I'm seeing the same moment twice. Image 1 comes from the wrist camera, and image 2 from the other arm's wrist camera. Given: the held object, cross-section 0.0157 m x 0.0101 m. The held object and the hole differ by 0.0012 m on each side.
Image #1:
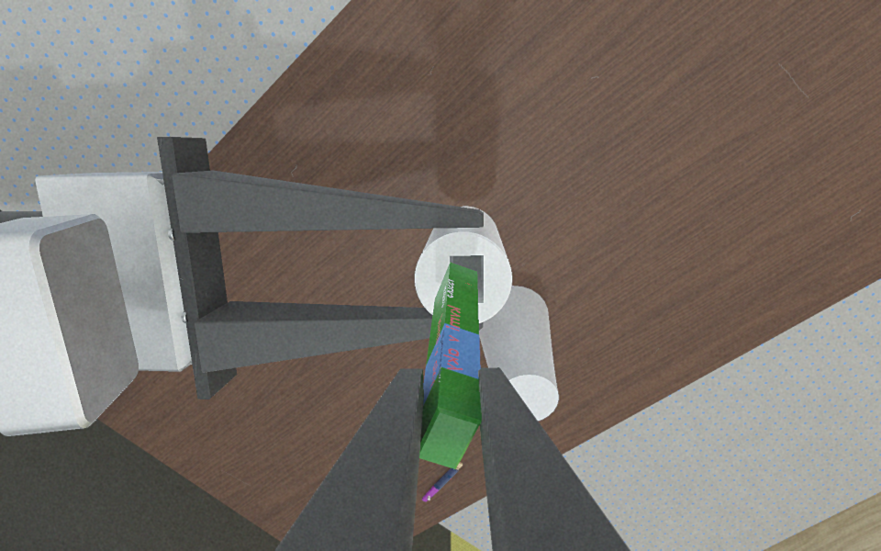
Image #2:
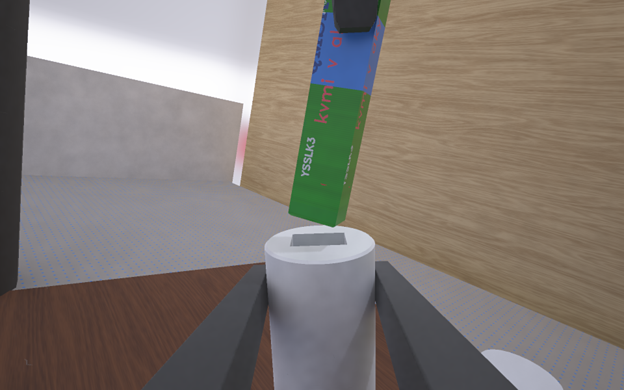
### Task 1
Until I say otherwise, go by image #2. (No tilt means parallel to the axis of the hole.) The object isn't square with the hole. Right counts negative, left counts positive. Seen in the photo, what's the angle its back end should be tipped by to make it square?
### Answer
12°
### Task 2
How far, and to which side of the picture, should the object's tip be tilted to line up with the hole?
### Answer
12° to the right
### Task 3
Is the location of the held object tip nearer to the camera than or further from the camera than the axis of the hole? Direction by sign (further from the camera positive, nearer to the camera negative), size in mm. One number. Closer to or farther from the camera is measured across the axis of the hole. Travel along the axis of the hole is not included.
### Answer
-3.8
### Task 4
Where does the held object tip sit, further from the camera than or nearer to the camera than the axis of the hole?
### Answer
nearer
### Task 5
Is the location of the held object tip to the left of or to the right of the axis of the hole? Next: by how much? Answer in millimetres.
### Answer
left, 0.3 mm
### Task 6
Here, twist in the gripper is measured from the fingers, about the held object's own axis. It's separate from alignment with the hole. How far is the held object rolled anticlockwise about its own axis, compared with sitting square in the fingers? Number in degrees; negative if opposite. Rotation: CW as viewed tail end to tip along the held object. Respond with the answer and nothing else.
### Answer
-21
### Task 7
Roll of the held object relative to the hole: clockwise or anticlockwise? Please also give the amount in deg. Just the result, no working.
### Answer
clockwise, 22°
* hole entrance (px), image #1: (466, 279)
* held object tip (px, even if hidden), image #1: (455, 284)
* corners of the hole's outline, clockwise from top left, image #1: (449, 255), (483, 255), (483, 303), (450, 303)
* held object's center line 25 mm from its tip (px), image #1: (453, 322)
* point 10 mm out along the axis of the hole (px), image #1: (466, 286)
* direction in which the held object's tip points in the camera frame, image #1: [0.05, -0.45, 0.89]
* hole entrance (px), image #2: (318, 239)
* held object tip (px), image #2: (316, 218)
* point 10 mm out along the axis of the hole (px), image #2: (317, 209)
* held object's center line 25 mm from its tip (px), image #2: (331, 140)
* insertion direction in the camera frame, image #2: [0.04, 0.98, 0.20]
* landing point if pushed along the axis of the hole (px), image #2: (317, 243)
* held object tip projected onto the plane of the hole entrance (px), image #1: (456, 278)
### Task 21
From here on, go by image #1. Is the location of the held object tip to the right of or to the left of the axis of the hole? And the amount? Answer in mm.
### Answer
left, 3.8 mm
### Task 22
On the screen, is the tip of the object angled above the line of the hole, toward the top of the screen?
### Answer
Yes
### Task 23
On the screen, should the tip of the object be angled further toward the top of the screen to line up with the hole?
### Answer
No
